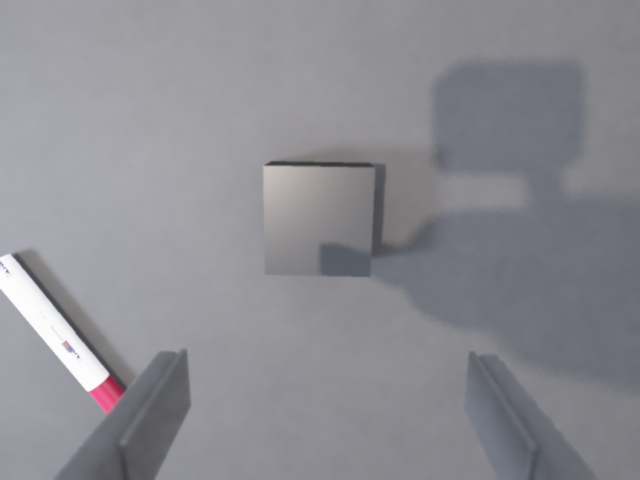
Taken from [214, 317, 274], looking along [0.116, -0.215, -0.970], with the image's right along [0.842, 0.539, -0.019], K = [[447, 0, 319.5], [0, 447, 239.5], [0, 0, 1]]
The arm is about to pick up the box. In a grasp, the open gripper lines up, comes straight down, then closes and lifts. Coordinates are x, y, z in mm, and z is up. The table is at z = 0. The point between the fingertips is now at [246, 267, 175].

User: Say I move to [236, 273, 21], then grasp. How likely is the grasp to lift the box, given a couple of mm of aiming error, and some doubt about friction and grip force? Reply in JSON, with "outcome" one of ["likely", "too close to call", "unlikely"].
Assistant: {"outcome": "likely"}
